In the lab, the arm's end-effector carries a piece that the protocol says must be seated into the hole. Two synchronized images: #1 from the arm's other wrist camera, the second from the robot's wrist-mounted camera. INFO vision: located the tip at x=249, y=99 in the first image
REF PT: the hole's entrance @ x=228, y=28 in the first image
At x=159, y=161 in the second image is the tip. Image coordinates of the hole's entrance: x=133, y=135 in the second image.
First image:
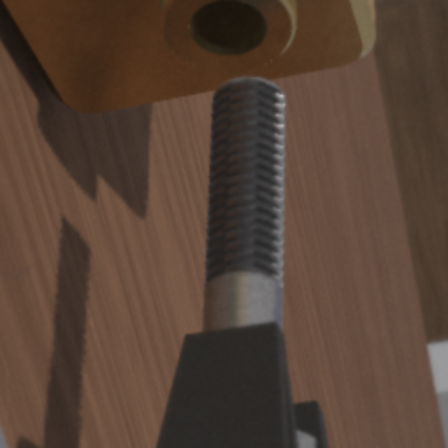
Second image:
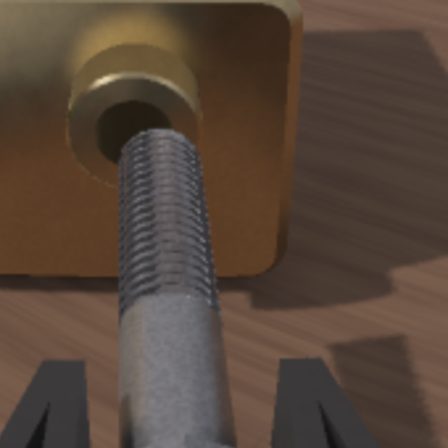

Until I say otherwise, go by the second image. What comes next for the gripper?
Swing the piece's tail end 2.0° to the left, pivoting on its tip. Shift the piece 2.6 mm to the left and 1.6 mm further from the camera. Then guide it straight in.
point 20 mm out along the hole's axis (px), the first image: x=226, y=180
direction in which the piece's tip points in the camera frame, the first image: [0.02, -0.91, 0.42]
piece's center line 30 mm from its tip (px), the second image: x=174, y=392
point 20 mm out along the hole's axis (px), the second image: x=128, y=250
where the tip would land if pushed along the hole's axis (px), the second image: x=159, y=122
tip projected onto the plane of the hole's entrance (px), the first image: x=249, y=42
